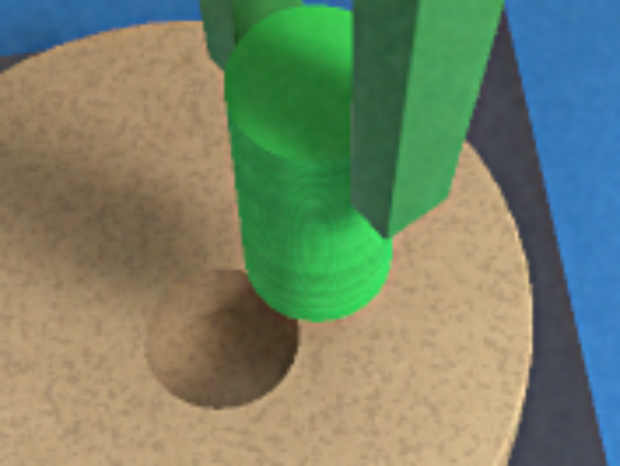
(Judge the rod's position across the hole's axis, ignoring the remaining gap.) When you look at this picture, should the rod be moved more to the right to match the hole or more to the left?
left
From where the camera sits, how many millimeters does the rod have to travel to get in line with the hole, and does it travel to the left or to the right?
16 mm, to the left
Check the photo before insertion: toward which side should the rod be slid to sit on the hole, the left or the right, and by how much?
The left, 16 mm
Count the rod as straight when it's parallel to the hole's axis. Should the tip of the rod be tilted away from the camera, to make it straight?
No
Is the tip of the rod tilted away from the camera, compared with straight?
Yes
